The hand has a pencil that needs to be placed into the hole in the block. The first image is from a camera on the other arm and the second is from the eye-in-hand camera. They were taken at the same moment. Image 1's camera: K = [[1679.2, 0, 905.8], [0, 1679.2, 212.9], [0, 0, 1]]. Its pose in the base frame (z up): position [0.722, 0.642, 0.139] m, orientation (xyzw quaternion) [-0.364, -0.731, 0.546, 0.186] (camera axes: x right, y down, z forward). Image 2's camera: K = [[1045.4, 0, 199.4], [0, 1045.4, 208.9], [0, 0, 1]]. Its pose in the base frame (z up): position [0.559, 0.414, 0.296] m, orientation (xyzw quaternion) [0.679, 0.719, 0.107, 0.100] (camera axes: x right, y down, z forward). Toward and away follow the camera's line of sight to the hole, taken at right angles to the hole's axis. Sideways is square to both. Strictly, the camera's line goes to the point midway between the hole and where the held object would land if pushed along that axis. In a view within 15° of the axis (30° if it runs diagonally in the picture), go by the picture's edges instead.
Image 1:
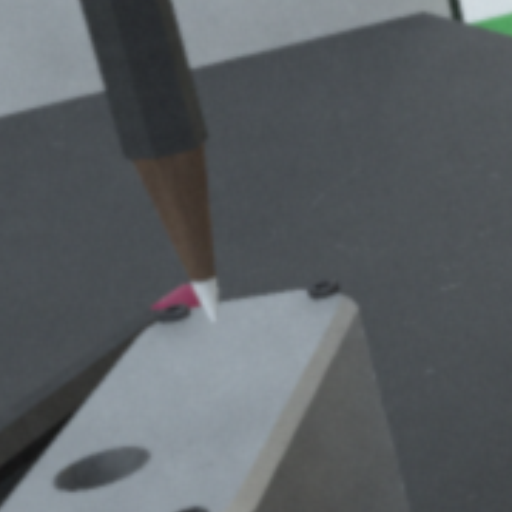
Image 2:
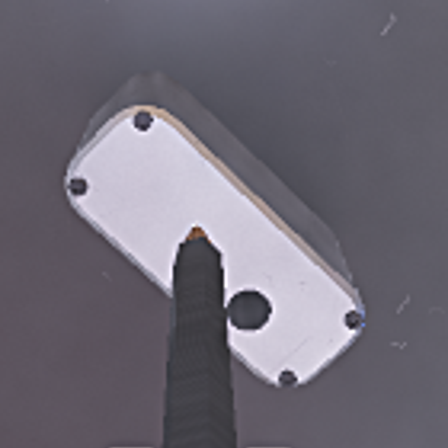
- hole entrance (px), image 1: (101, 468)
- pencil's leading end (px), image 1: (215, 320)
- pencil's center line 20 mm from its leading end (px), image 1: (177, 185)
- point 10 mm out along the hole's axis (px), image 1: (78, 396)
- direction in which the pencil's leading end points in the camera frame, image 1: [0.12, 0.94, 0.33]
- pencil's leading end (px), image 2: (197, 224)
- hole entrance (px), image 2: (248, 310)
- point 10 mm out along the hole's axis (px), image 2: (250, 326)
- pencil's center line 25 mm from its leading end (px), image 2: (197, 259)
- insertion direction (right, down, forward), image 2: [0.00, -0.29, 0.96]
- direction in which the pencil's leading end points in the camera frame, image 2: [-0.01, -0.28, 0.96]
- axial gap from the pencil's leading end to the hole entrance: 7.6 mm
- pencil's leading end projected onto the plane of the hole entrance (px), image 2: (197, 215)
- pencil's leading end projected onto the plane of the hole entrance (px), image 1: (229, 369)

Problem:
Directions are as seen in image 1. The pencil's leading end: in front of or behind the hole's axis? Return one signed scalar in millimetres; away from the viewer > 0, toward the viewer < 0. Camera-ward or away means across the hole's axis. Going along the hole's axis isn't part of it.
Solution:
21.6

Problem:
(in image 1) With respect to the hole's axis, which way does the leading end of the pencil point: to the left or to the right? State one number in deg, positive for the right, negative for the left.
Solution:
-1

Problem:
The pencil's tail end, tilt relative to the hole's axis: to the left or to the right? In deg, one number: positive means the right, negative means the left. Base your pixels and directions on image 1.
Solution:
1

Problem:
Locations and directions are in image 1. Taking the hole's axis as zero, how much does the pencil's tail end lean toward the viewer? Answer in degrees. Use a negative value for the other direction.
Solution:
0

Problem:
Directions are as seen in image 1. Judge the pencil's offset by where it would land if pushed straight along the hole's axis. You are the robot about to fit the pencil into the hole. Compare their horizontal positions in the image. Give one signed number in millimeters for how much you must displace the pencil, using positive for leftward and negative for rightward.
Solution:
+18.2 mm
